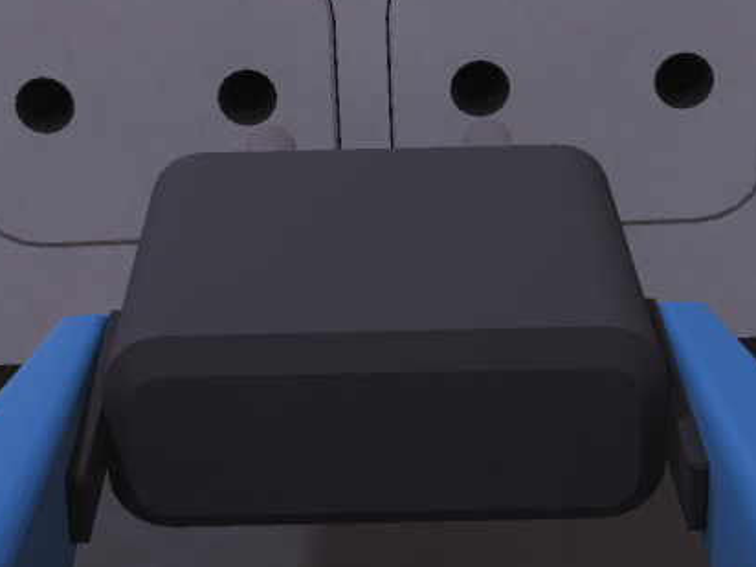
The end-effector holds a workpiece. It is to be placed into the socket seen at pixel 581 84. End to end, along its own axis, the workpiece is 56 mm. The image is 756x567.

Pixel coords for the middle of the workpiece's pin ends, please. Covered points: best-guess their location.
(379, 143)
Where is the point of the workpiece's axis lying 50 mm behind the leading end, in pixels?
(384, 400)
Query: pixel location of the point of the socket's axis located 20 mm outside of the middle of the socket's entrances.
(605, 158)
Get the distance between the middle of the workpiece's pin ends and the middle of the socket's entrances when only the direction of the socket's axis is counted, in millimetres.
12 mm
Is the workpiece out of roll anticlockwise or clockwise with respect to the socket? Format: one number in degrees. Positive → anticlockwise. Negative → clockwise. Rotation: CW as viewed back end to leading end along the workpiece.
-1
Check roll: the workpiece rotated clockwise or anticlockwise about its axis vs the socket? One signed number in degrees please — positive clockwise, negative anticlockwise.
1
